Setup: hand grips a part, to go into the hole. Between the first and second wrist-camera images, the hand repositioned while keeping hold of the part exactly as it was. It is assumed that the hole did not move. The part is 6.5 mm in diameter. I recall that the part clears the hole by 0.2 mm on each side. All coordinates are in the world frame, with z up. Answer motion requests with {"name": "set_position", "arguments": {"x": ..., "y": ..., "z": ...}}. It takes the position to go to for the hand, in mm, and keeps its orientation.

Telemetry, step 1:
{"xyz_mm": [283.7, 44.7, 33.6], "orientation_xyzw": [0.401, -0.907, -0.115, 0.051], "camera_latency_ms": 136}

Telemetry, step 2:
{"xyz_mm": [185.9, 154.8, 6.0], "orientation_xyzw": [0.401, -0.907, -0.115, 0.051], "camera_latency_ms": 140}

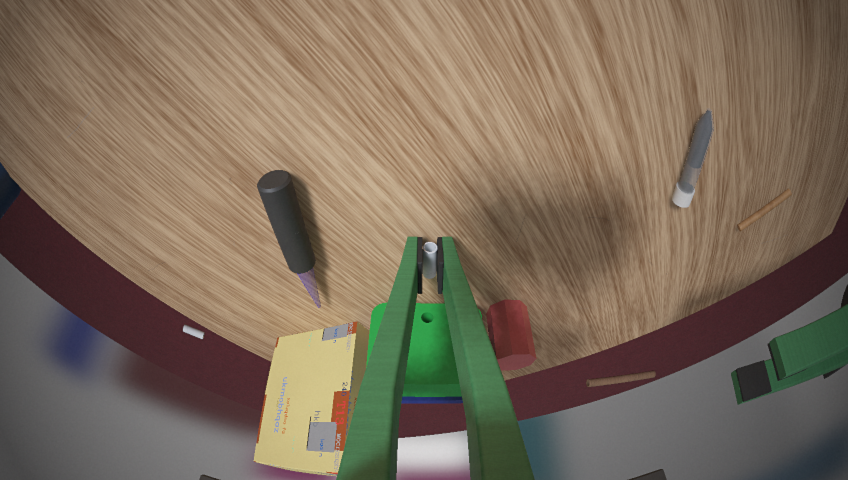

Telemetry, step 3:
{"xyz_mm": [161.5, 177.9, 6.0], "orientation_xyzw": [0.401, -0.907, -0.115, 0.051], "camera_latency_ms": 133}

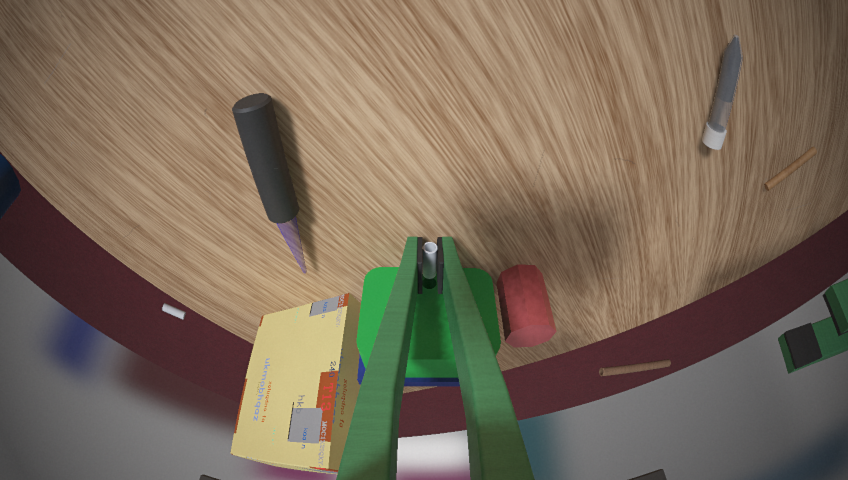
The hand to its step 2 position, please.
{"name": "set_position", "arguments": {"x": 185.9, "y": 154.8, "z": 6.0}}
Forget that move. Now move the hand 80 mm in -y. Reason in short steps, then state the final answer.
Now at [161.5, 177.9, 6.0]
Move by [0.0, -80.0, 0.0]
x: 161.5 + 0.0 = 161.5
y: 177.9 - 80.0 = 97.9
z: 6.0 + 0.0 = 6.0
Answer: {"name": "set_position", "arguments": {"x": 161.5, "y": 97.9, "z": 6.0}}
